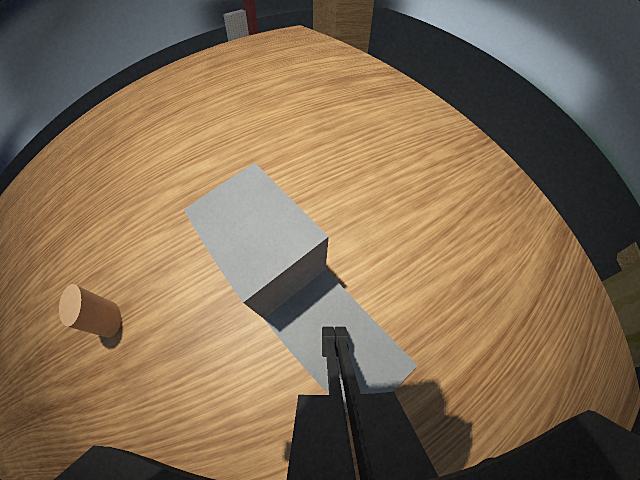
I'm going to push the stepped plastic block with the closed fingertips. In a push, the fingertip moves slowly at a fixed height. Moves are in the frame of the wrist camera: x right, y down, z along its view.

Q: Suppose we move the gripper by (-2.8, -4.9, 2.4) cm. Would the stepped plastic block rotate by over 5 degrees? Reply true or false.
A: true

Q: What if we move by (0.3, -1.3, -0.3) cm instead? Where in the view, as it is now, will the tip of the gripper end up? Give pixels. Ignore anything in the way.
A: (338, 318)

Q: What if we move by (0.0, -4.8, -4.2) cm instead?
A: (340, 268)
